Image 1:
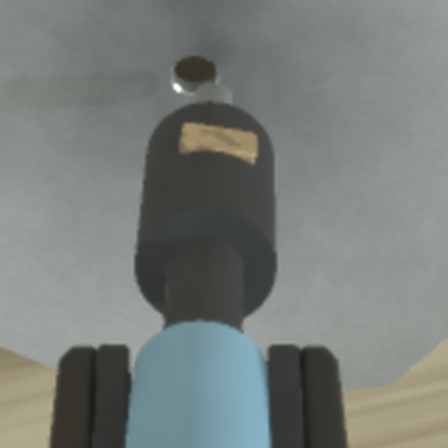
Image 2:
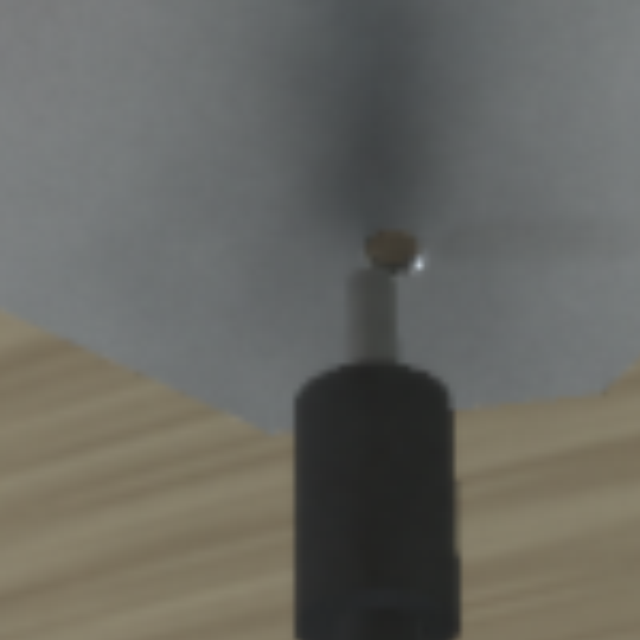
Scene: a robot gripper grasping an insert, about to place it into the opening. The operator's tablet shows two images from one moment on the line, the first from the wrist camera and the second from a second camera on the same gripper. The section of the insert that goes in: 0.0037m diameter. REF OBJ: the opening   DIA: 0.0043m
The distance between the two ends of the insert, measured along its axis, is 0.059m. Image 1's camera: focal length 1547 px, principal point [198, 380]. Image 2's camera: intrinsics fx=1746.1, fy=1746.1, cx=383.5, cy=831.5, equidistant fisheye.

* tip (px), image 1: [212, 99]
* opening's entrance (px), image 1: [195, 76]
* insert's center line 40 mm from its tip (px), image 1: [201, 357]
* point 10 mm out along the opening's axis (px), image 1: [194, 147]
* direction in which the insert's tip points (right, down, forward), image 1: [0.03, -0.60, 0.80]
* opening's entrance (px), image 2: [393, 253]
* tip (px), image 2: [371, 281]
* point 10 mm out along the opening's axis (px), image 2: [394, 340]
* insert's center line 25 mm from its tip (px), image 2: [376, 581]
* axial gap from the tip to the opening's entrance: 3.4 mm
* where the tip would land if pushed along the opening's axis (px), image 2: [371, 253]
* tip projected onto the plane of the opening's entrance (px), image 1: [212, 76]
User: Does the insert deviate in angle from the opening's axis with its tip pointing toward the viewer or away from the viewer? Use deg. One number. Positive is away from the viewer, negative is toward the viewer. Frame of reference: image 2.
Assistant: -13
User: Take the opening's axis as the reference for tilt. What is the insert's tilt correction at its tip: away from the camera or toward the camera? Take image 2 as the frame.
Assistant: The tip needs 13° away from the camera.
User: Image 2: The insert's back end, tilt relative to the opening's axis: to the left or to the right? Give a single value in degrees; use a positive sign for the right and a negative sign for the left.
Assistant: 1
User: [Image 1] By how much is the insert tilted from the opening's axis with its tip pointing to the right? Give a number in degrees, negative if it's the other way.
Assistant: 1
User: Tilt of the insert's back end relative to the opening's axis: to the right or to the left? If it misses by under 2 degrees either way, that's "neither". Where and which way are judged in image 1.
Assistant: neither
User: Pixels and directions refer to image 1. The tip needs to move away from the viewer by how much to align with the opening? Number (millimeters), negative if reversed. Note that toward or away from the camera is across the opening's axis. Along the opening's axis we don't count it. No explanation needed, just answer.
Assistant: 0.0
